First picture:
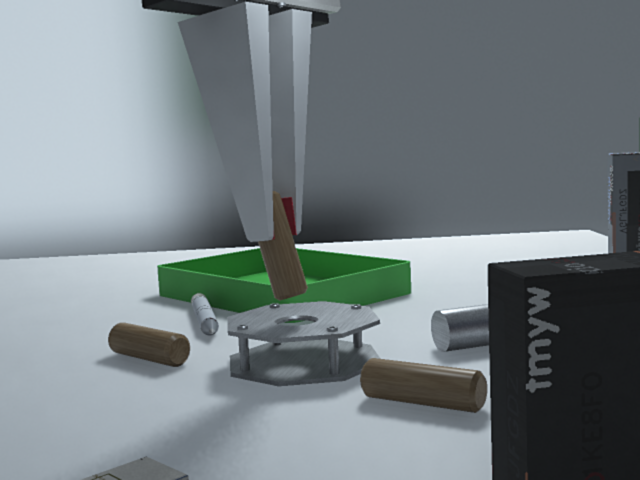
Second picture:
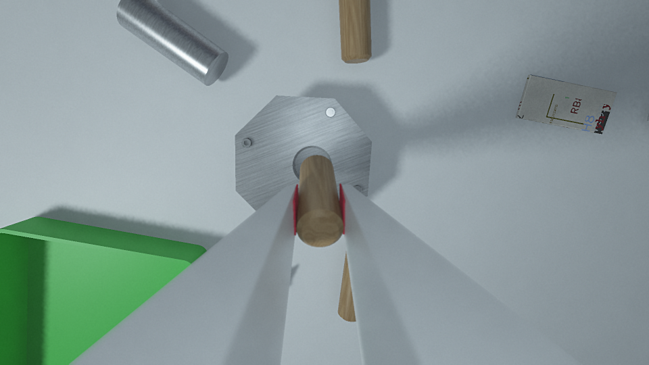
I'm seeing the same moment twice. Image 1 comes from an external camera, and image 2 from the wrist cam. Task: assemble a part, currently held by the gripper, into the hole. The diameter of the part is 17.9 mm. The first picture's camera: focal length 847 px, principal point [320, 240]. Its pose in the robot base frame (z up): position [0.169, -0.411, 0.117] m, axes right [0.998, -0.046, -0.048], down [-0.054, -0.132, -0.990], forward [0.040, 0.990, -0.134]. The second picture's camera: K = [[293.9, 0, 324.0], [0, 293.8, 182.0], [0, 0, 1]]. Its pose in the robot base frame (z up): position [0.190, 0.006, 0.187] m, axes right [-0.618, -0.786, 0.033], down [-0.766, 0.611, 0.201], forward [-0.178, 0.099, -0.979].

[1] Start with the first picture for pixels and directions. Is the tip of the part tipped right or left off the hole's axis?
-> right

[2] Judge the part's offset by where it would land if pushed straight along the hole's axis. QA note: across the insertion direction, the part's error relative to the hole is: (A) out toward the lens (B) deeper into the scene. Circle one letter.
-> A

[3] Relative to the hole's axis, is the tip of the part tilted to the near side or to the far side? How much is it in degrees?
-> near side, 10°

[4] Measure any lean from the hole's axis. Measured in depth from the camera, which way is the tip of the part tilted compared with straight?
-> Toward the camera
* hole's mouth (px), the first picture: [296, 320]
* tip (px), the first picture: [292, 296]
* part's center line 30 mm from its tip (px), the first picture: [275, 241]
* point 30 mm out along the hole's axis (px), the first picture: [293, 263]
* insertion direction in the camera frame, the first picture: [0.05, 0.99, 0.13]
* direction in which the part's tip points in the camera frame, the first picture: [0.29, 0.96, -0.02]
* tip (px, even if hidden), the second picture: [316, 168]
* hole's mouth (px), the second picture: [312, 165]
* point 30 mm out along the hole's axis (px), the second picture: [311, 174]
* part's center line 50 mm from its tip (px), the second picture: [319, 224]
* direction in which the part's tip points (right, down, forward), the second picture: [-0.05, -0.47, 0.88]
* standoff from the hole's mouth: 13.2 mm
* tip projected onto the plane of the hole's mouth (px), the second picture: [316, 165]
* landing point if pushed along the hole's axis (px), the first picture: [293, 321]

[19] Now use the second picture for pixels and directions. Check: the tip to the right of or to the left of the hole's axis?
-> right

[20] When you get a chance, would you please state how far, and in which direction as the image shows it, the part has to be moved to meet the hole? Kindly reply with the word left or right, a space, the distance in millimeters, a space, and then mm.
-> left 2.5 mm
